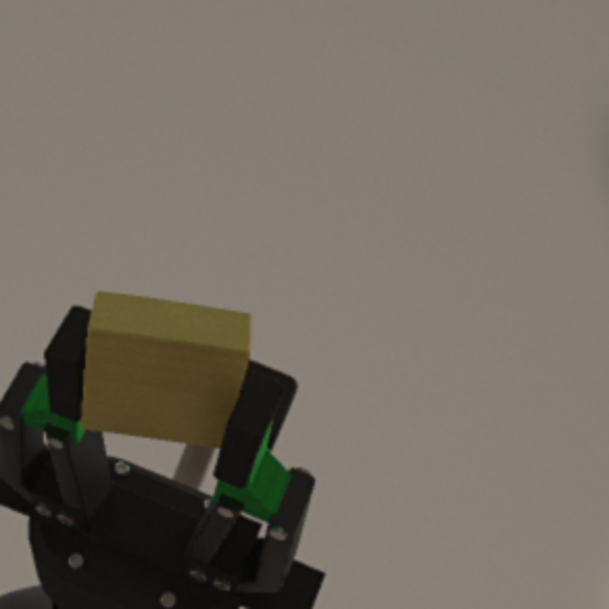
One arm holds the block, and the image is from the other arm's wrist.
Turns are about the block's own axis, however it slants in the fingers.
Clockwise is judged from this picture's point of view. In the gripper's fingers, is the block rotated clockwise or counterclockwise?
Counterclockwise
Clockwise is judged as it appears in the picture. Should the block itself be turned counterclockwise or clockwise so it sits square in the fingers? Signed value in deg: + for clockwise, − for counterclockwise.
17
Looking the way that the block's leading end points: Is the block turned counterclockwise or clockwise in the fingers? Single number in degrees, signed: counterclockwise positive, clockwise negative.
-17
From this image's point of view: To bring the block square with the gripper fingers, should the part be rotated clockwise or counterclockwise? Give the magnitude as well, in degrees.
17 deg clockwise
